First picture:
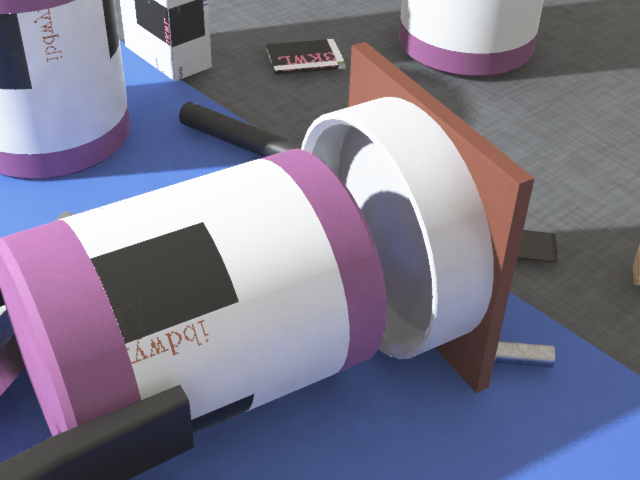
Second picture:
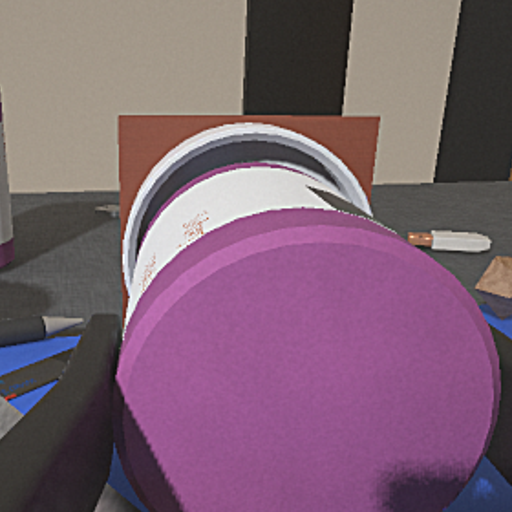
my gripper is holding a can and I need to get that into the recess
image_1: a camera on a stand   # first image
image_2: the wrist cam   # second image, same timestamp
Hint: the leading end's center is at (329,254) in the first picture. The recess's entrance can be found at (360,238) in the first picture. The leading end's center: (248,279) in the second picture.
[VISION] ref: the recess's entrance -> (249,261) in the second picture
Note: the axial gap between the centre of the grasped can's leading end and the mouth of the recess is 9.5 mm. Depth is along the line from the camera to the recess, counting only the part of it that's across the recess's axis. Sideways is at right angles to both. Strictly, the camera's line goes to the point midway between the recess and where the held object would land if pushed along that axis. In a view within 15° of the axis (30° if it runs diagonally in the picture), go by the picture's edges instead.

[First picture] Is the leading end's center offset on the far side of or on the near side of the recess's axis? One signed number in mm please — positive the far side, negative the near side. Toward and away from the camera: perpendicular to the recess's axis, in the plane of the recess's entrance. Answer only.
+2.6

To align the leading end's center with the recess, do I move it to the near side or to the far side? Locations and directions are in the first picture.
near side

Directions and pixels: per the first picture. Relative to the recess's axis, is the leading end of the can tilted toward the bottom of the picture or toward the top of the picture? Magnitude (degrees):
0 deg

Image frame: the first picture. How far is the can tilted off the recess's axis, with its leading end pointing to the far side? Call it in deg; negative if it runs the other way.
0

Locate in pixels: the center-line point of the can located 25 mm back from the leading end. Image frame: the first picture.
(250,283)

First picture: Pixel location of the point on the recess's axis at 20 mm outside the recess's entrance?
(298,260)

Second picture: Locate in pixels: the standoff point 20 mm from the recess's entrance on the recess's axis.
(257,280)

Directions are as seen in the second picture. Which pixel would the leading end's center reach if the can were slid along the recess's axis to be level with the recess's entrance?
(245,270)

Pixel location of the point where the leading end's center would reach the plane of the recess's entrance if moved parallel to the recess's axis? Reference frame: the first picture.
(357,243)

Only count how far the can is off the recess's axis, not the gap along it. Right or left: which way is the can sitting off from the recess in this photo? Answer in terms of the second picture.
left

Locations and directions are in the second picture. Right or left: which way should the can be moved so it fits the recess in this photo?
right
